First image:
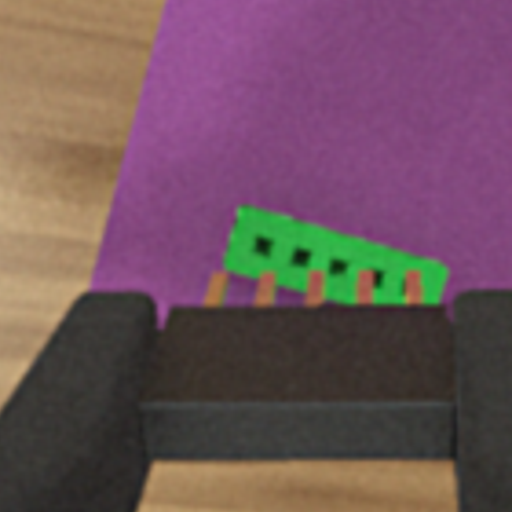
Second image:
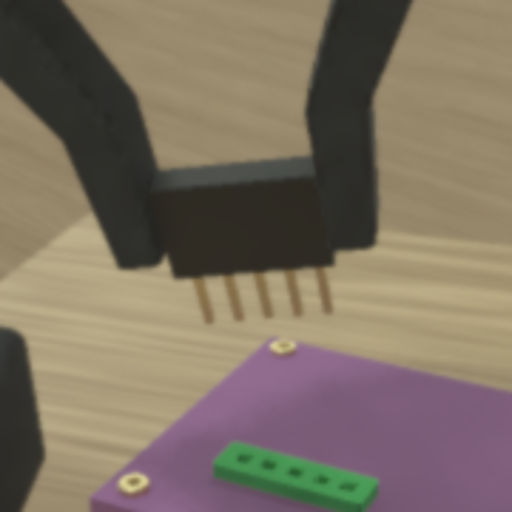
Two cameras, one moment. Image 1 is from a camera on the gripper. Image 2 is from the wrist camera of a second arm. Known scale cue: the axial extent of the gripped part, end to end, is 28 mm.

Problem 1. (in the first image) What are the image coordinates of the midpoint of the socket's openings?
(338, 268)

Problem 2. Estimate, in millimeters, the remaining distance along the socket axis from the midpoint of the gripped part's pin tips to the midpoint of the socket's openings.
27.3 mm

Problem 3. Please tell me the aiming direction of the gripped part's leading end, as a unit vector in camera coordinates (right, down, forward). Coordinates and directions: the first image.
[-0.01, -0.51, 0.86]

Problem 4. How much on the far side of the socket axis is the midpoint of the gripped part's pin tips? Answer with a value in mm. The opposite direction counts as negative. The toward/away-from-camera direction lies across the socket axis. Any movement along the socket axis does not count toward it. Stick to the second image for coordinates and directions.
6.0

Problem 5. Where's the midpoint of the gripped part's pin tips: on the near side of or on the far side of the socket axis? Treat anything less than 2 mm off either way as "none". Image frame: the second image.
far side

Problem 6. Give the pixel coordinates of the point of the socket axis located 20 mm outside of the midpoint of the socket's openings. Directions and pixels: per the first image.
(359, 307)

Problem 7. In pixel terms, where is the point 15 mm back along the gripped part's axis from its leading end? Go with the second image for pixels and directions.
(251, 243)

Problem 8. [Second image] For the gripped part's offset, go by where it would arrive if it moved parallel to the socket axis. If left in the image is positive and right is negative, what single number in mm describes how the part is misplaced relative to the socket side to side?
+4.7 mm

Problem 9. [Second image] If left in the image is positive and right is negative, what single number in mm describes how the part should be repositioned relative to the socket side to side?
-4.7 mm

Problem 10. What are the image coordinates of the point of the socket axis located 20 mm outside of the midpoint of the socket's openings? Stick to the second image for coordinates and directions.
(296, 371)

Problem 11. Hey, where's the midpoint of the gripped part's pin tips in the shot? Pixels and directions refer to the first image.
(317, 277)

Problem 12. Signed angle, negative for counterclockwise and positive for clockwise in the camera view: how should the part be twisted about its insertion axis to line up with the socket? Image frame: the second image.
20°

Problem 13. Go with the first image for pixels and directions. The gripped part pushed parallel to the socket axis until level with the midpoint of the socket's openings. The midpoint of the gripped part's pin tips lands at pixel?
(296, 229)

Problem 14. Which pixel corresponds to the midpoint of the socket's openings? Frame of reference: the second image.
(295, 471)

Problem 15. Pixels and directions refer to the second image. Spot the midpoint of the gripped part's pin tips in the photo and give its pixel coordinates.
(269, 316)

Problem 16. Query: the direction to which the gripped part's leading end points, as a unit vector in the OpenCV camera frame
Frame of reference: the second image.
[0.13, 0.73, 0.67]

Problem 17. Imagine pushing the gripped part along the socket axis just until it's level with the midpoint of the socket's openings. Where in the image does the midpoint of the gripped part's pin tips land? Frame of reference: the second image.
(269, 453)

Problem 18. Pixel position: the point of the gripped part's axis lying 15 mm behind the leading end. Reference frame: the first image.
(308, 351)

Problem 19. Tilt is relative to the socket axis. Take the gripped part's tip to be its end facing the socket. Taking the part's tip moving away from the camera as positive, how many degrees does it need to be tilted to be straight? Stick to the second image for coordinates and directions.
-13°

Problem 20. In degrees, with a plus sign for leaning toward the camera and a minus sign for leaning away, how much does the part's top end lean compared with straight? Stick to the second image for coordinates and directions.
+13°

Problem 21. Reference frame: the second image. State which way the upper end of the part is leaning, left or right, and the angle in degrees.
Left, 11 degrees

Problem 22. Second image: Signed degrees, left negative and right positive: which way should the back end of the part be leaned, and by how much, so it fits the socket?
+11°

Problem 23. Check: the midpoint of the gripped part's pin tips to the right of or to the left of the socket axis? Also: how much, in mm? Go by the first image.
5.4 mm left

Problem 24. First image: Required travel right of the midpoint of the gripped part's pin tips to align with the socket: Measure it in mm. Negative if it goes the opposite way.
5.4
